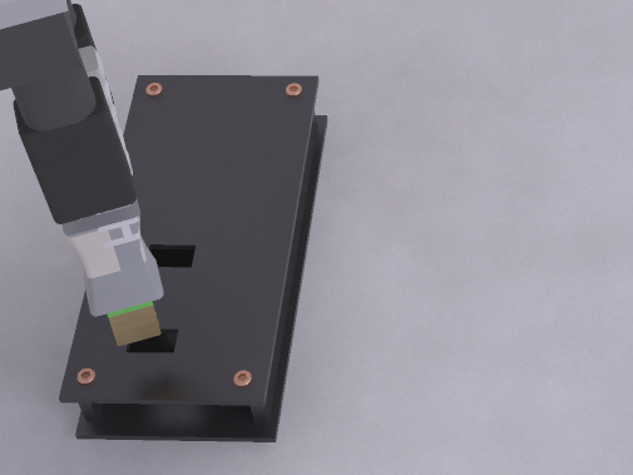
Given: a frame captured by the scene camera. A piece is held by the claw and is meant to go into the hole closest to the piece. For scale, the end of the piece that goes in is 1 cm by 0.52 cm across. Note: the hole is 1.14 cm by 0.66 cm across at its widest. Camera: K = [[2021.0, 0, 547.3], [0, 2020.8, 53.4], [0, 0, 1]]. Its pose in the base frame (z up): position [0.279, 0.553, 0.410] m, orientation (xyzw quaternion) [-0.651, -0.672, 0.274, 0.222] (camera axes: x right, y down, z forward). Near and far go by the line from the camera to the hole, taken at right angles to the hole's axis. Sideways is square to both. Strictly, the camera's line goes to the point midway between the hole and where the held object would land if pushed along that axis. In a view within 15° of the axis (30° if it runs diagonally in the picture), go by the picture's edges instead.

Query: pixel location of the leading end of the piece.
(137, 332)

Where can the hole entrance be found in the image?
(152, 340)

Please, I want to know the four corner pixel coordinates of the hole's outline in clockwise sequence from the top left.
(131, 328), (178, 329), (173, 353), (125, 352)

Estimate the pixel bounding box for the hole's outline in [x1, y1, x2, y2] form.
[125, 328, 178, 353]

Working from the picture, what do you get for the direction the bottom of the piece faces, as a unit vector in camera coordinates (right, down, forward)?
[0.06, 0.72, 0.69]

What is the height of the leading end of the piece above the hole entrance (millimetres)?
11 mm

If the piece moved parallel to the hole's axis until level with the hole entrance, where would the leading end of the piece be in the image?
(148, 359)

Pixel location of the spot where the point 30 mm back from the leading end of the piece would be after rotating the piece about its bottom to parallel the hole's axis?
(108, 255)

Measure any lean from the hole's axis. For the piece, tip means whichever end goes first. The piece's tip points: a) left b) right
a

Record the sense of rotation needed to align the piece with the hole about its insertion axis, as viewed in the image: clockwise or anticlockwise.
clockwise

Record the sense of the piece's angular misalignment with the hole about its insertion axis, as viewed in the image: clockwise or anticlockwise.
anticlockwise

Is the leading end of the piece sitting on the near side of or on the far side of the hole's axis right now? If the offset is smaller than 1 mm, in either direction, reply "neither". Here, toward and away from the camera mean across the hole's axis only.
near side

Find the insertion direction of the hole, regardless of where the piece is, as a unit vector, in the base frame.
[0.00, 0.00, -1.00]

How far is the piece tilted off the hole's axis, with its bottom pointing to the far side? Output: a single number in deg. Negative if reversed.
-5

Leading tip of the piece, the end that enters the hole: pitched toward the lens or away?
Toward the lens

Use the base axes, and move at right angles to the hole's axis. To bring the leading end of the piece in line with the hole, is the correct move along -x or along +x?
-x

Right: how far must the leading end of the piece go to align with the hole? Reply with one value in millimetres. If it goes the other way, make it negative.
2

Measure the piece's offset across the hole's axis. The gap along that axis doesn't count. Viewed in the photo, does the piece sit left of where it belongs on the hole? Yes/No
Yes

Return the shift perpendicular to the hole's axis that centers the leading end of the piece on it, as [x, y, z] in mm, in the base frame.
[-5.2, 0.0, 0.0]

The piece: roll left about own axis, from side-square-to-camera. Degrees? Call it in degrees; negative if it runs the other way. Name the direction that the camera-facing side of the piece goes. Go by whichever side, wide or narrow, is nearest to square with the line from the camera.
3

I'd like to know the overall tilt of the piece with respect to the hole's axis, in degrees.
5°
